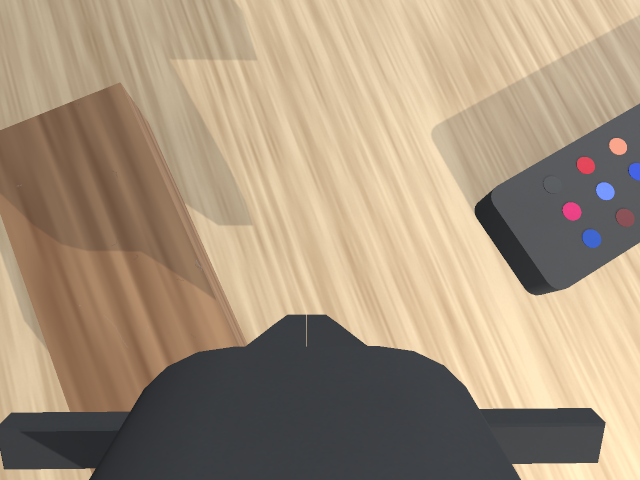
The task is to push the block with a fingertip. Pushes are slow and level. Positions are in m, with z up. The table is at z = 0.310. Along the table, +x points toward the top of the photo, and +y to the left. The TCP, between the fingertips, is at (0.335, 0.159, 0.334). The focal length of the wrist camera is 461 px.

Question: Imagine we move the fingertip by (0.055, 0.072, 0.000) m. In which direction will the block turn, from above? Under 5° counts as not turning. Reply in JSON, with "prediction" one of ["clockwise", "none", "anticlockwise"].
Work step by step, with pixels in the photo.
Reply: The push goes from (306, 320) to (106, 163).
In the photo, it goes mostly left.
The center of mass is at (127, 271). Projected to the push's height, it's at (117, 266).
The push's line passes above the center of mass.
Pushing left, above the center of mass, turns it counterclockwise.
Answer: {"prediction": "anticlockwise"}
